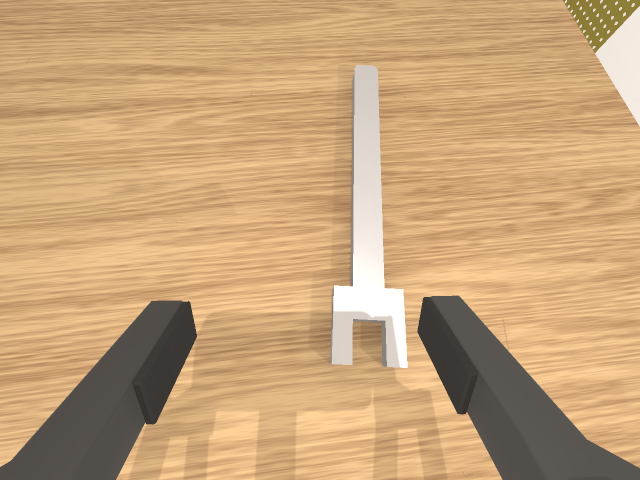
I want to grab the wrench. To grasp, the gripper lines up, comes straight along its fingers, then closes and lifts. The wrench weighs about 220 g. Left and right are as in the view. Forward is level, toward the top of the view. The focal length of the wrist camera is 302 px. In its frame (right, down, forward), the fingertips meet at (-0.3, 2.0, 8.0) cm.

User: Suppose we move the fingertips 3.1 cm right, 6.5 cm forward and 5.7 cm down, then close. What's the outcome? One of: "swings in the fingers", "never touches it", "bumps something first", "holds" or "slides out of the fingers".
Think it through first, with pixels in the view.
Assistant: Open fingertips: (312, 202) and (426, 201)
Their height above the table: 1.1 cm
Way in: clear.
The fingers overlap it by 0.3 cm from their tips.
Width at the pads: 1.4 cm
Once gripped, the pads press on it about 5° from head-on.
Weight: about 220 g
Center of mass: (366, 203)
The pads can hold that.
Answer: holds
